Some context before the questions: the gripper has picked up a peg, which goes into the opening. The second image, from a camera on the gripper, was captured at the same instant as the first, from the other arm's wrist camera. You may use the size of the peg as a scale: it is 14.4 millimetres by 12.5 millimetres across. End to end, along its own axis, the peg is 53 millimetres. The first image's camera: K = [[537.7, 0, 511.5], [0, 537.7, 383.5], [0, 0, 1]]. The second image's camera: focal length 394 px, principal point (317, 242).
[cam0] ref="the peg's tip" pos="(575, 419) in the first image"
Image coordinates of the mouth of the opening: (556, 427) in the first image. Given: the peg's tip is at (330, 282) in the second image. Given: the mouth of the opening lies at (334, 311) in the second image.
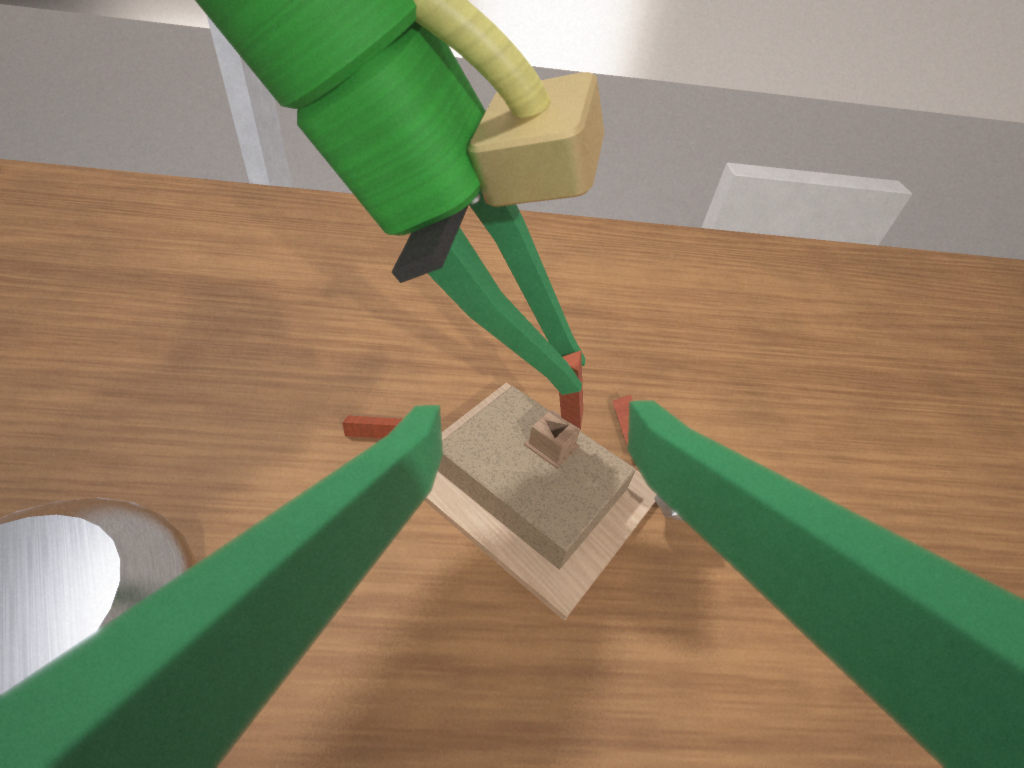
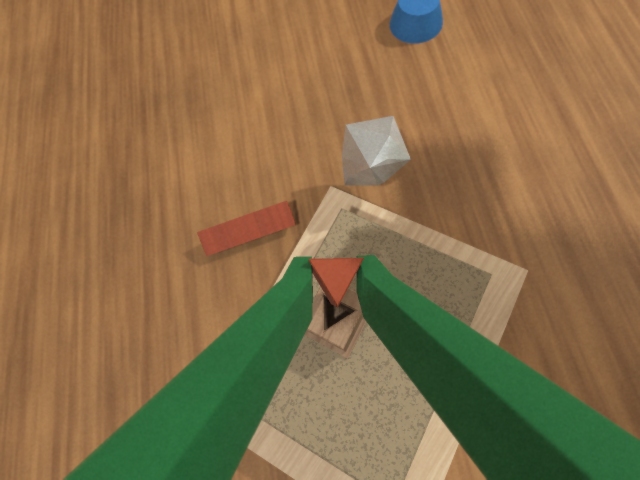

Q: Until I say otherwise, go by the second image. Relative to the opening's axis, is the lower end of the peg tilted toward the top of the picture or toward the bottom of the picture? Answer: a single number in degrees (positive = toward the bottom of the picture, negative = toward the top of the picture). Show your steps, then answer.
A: Lower end at (330, 282)
50 mm back along its center line: (336, 274)
If it were straight, that would be at (312, 237)
The difference has a component of 36.6 px toward the bottom of the picture
At about 3.62 px/mm, that's 36.6 / 3.62 = 10.1 mm
Its back end leans asin(10.1 / 50) = 12° that way, so its lower end points toward the top of the picture
So: -12
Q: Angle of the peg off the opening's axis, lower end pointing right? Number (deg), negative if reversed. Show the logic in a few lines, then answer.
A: Lower end at (330, 282)
50 mm back along its center line: (336, 274)
If it were straight, that would be at (312, 237)
The difference has a component of 22.8 px right
At about 3.78 px/mm, that's 22.8 / 3.78 = 6.0 mm
Its back end leans asin(6.0 / 50) = 7° that way, so its lower end points left
So: -7
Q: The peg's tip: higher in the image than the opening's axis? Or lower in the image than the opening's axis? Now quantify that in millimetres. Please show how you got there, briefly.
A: Lower end at (330, 282), opening at (334, 311)
Gap along the axis ≈ 10.3 mm
Pushed straight in, it lands at (332, 288)
Its miss has a component of 23.5 px toward the top of the picture
Scale that way ≈ 2.44 px/mm
Offset = 23.5 / 2.44 = 9.6 mm
So: 9.6 mm higher
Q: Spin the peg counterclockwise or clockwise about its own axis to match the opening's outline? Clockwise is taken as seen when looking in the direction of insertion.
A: clockwise
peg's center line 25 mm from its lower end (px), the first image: (573, 392)
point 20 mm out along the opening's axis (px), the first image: (561, 405)
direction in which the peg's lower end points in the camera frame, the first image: [0.12, 0.64, 0.76]
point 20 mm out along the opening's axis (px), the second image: (329, 302)
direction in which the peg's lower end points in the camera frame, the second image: [0.00, 0.14, 0.99]
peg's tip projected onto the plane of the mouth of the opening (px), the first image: (572, 430)
